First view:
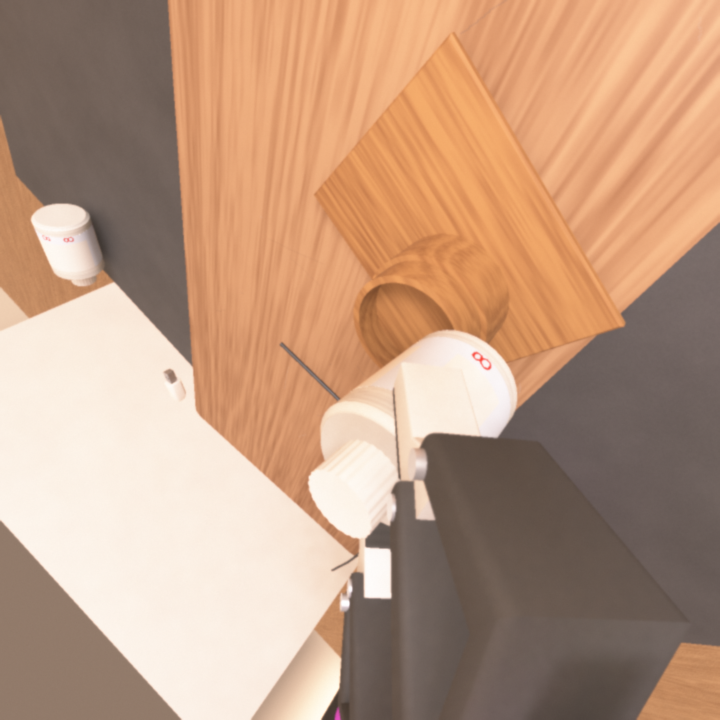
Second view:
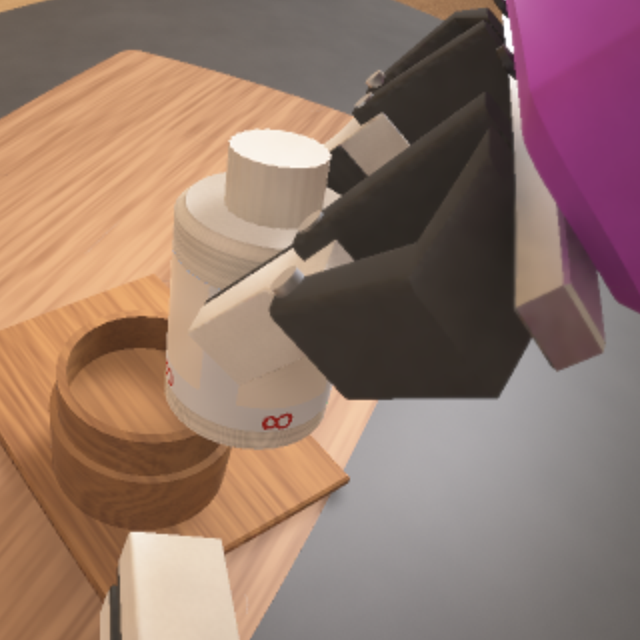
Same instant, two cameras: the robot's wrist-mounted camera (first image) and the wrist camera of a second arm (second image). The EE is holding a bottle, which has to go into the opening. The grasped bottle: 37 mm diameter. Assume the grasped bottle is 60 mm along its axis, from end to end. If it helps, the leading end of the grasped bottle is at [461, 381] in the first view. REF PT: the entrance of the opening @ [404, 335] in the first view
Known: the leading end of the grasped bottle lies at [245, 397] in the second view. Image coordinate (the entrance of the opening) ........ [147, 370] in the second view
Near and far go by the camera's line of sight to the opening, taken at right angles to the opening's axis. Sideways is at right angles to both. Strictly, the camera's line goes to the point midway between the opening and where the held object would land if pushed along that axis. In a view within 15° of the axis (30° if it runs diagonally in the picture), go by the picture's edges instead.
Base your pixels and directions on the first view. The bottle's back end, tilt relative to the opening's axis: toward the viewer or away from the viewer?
Toward
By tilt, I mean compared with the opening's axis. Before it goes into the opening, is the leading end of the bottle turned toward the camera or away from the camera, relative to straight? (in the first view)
away
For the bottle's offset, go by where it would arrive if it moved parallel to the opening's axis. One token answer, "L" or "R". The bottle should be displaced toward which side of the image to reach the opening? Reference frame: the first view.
L
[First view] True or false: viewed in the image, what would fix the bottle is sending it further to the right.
False
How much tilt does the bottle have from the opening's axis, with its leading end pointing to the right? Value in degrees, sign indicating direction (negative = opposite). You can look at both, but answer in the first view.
+5
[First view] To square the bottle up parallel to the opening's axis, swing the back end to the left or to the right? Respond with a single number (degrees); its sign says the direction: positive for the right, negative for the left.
+5
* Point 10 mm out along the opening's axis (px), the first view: [389, 350]
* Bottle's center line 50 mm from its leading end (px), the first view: [365, 477]
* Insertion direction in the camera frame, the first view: [0.58, -0.53, 0.62]
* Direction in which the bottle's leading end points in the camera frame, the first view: [0.62, -0.42, 0.66]
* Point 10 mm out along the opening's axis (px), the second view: [150, 340]
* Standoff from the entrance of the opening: 3.9 mm
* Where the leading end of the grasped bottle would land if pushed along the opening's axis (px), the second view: [242, 408]
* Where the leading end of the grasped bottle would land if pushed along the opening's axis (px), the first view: [466, 374]
